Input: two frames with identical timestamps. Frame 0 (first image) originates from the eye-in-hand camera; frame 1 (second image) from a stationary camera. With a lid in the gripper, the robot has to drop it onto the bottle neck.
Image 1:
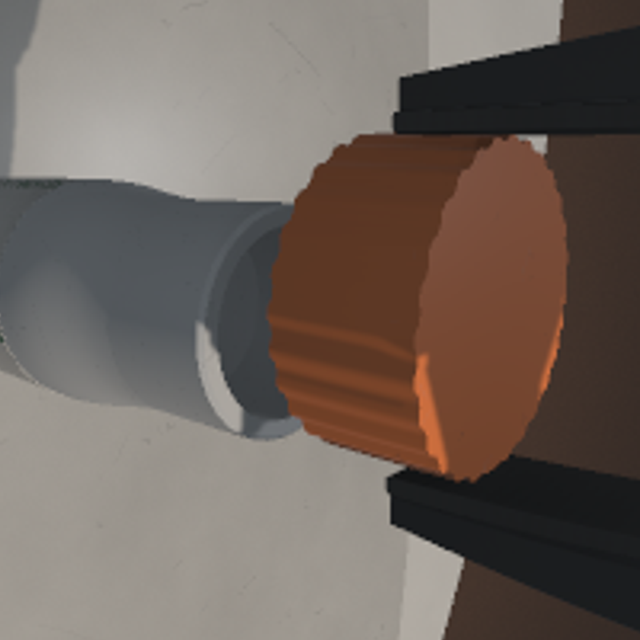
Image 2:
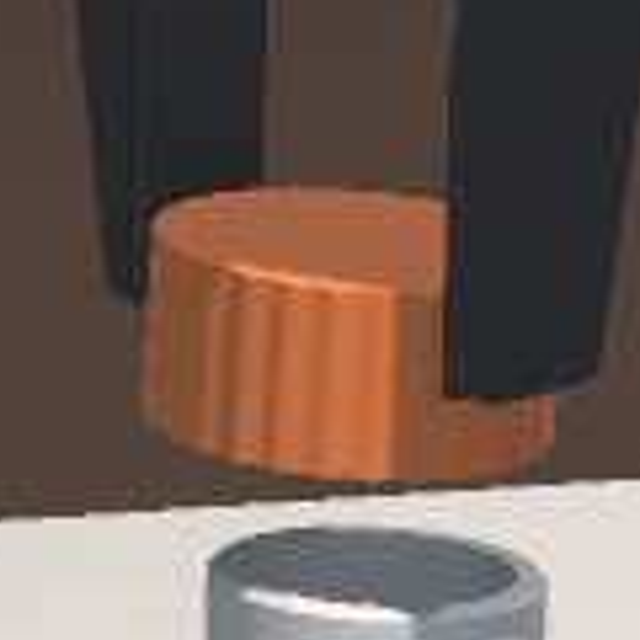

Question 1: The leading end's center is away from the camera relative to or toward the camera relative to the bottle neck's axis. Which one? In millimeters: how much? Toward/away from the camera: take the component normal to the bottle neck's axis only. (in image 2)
away, 4.3 mm
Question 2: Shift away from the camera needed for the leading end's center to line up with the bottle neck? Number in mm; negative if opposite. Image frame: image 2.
-4.3
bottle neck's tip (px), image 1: (288, 323)
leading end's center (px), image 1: (372, 291)
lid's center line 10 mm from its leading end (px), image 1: (446, 302)
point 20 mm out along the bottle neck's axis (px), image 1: (423, 344)
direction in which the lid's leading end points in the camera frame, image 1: [-0.73, -0.05, 0.68]
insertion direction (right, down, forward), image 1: [-0.73, -0.02, 0.68]
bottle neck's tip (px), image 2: (378, 568)
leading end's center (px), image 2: (348, 422)
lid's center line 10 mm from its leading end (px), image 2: (355, 317)
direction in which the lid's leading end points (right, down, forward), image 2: [-0.12, 0.94, 0.32]
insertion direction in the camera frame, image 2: [-0.09, 0.95, 0.31]
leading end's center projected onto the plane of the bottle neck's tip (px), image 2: (342, 554)
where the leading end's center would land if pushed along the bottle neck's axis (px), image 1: (292, 281)
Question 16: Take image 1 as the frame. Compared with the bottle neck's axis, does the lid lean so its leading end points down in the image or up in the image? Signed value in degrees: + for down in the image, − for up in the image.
-2.0
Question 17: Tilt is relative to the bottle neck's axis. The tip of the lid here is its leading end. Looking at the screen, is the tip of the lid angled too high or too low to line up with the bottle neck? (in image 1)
Too high
